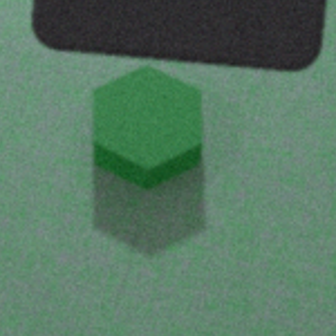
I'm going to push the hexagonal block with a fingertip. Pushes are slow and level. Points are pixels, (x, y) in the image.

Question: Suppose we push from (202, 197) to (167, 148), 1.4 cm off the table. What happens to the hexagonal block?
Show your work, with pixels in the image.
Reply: In the image, it goes mostly up.
The center of mass is at (146, 126). Projected to the push's height, it's at (147, 121).
The push's line passes through the center of mass.
Pushing up, through the center of mass, slides it with almost no turn.
Answer: It slides along with almost no turn.
